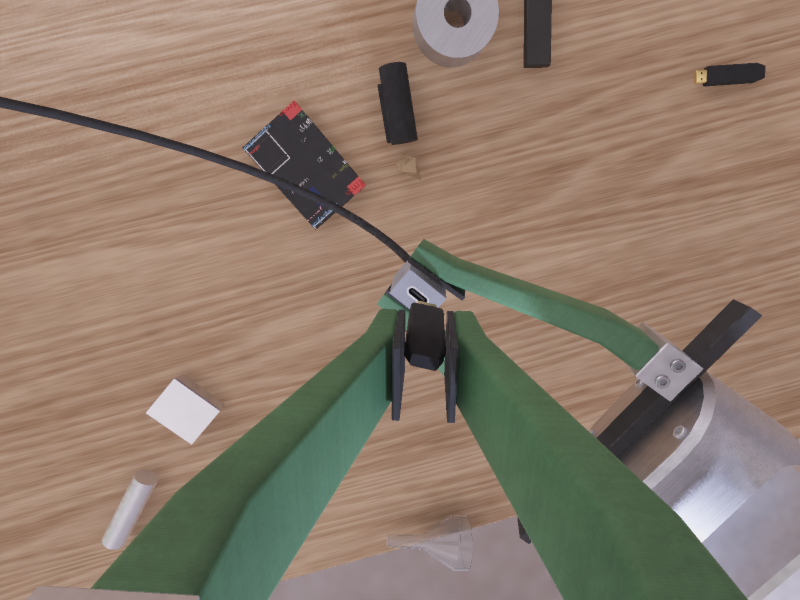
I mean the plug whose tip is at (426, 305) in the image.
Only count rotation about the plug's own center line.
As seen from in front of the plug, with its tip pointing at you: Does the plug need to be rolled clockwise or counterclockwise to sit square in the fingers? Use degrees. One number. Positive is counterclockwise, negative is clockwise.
-12
